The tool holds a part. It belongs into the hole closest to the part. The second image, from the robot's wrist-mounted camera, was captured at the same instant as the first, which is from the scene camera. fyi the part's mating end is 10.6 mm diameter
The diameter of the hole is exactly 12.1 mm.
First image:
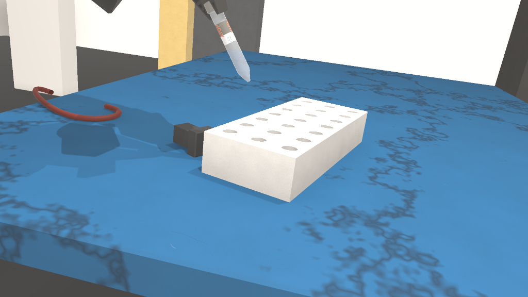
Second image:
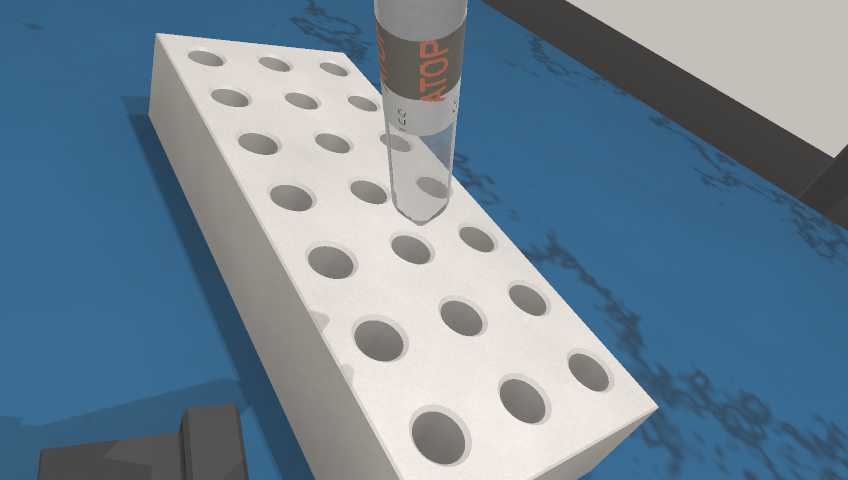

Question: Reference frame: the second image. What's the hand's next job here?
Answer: Swing the part's back end 11° right and 30° away from the camera, pivoting on its leading end. Move the part 3 mm right and 1 mm away from the camera. Then push it straight in.
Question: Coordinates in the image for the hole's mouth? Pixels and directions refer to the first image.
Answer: (246, 124)
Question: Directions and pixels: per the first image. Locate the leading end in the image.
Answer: (248, 81)
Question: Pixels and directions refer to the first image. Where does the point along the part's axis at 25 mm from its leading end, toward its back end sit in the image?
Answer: (235, 53)
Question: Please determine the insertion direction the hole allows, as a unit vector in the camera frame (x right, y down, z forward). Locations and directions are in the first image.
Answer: [-0.11, 0.94, 0.33]
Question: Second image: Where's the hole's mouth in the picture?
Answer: (380, 337)
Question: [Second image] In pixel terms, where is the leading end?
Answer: (420, 220)
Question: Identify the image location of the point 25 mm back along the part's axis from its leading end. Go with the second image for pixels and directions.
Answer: (420, 144)
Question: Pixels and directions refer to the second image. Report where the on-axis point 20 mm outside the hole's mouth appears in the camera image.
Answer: (409, 278)
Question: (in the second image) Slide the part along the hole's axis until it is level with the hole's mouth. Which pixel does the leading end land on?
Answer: (366, 335)
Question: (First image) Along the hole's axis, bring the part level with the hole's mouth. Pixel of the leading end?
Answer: (244, 122)
